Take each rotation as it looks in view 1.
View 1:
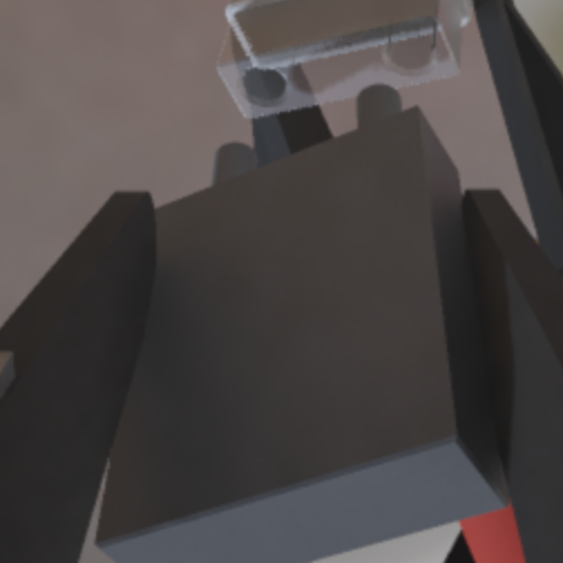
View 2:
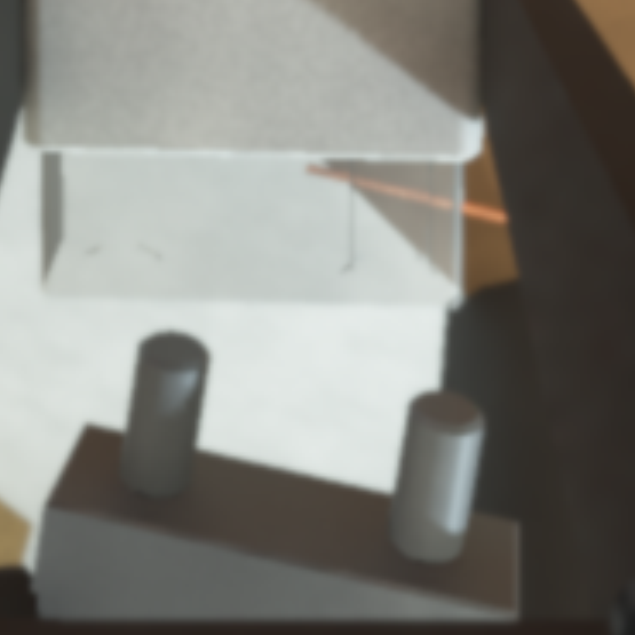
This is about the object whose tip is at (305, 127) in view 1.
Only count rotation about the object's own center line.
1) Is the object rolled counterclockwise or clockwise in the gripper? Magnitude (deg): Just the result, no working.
Counterclockwise, 27.2°
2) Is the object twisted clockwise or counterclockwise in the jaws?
Counterclockwise
